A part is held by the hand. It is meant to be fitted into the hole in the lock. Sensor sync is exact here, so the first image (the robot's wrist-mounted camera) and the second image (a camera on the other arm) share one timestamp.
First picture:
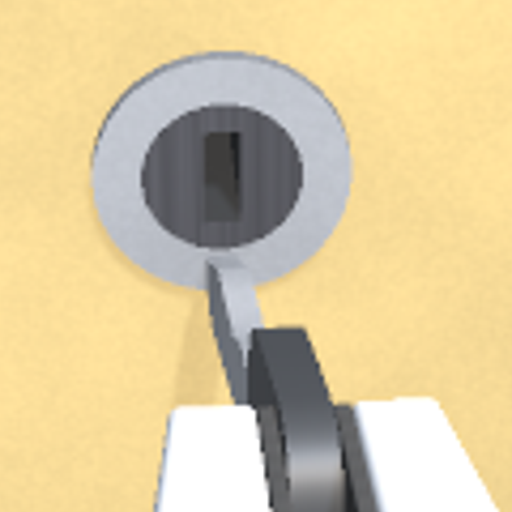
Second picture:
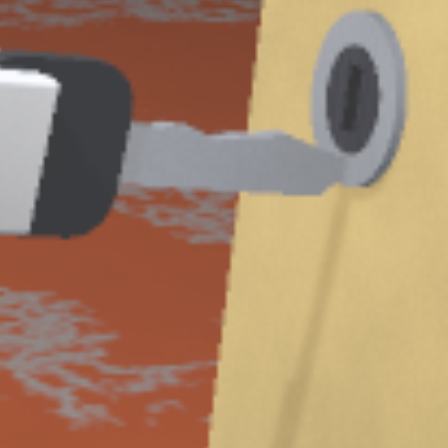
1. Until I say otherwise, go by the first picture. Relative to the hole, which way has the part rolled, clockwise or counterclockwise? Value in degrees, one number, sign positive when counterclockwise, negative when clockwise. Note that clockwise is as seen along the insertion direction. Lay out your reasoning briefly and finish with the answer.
Across its tip, its midline runs from (206, 268) to (235, 266)
Matched to the hole, that would run from (206, 268) to (235, 266)
So it's rolled about 0°
=> 0

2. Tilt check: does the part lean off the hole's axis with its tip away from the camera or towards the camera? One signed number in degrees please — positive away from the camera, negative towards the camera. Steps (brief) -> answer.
Tip at (221, 267)
30 mm back along its center line: (267, 417)
If it were straight, that would be at (243, 455)
The difference has a component of 33.0 px towards the camera
At about 10.82 px/mm, that's 33.0 / 10.82 = 3.0 mm
Its back end leans asin(3.0 / 30) = 6° that way, so its tip points away from the camera
=> 6

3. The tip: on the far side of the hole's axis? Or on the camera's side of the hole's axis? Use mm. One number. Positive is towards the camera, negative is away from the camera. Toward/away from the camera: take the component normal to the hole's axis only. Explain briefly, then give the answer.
The first picture: tip at (221, 267), hole at (222, 177)
The second picture: tip at (339, 165), hole at (352, 99)
Let g be the gap along the axis, d the offset away from the first picture's camera, and s the offset to the right in the first picture
s ≈ -1.0 mm
In the first picture it looks 7.8 mm out along the axis: 0.46 g + 0.89 d = 7.8
In the second picture it looks 1.4 mm out along the axis: 0.88 g + 0.07 d - 0.48 s = 1.4
Solving: g = 0.4 mm, d = 8.6 mm
=> -8.6

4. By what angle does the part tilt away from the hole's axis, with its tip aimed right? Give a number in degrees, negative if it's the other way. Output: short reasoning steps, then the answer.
Tip at (221, 267)
30 mm back along its center line: (267, 417)
If it were straight, that would be at (243, 455)
The difference has a component of 28.2 px right
At about 12.92 px/mm, that's 28.2 / 12.92 = 2.2 mm
Its back end leans asin(2.2 / 30) = 4° that way, so its tip points left
=> -4

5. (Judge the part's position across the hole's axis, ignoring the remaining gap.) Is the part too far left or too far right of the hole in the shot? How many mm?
Left, 1.0 mm

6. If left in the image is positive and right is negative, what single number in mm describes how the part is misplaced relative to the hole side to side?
+1.0 mm
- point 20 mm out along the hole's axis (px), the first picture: (236, 292)
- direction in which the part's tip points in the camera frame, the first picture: [-0.09, -0.41, 0.91]
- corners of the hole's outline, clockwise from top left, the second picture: (351, 63), (363, 69), (353, 135), (341, 130)
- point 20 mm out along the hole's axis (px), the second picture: (211, 104)
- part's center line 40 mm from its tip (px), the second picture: (69, 147)
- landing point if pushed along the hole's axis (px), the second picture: (342, 165)
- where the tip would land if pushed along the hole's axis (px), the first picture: (220, 265)

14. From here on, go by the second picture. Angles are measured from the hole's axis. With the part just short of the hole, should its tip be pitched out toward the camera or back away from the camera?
Out toward the camera

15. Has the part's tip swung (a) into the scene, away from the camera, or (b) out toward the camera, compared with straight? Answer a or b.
a

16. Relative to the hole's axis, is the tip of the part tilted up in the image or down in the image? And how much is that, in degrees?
down, 5°

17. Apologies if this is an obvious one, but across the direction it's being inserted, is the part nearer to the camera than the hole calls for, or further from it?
further
